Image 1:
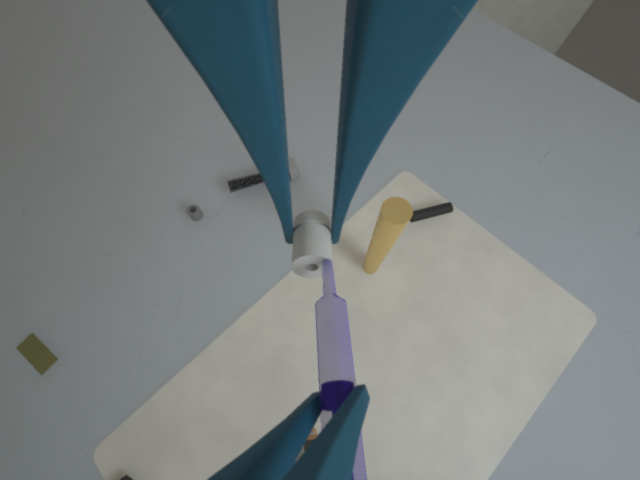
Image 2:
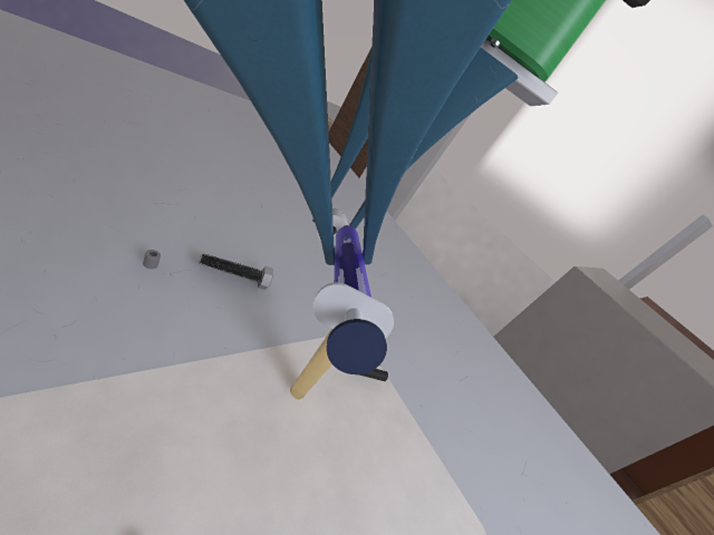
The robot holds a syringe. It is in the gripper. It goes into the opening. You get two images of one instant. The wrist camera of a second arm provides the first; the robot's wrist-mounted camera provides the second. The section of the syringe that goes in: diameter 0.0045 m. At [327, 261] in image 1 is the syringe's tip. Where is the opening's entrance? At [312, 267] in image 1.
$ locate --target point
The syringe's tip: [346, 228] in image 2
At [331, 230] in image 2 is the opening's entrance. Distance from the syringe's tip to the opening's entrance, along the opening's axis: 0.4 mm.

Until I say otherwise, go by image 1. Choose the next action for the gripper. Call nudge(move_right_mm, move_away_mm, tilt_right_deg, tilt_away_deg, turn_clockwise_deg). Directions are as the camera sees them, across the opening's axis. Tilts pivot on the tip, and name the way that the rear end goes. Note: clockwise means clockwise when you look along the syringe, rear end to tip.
nudge(-5.6, 4.4, -2, -1, 0)
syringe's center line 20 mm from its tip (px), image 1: [331, 311]
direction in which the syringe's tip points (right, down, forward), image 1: [-0.04, -0.79, 0.61]
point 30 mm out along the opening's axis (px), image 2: [328, 245]
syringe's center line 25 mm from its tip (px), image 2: [347, 242]
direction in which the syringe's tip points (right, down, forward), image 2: [-0.03, -0.34, 0.94]
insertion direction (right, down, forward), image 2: [0.00, -0.31, 0.95]
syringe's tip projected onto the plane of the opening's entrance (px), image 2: [346, 228]
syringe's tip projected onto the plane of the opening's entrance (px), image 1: [327, 260]
